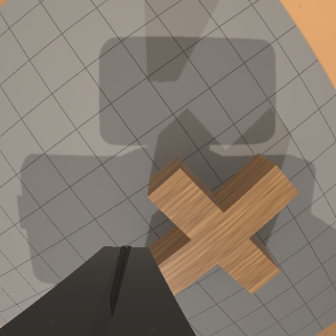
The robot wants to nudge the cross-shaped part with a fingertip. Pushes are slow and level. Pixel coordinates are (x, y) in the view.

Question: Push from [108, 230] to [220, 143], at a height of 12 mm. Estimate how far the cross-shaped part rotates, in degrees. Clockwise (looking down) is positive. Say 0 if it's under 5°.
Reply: 53

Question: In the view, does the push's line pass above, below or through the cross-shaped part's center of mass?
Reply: Above it

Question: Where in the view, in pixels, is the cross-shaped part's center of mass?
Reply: [215, 227]

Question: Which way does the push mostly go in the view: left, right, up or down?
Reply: right
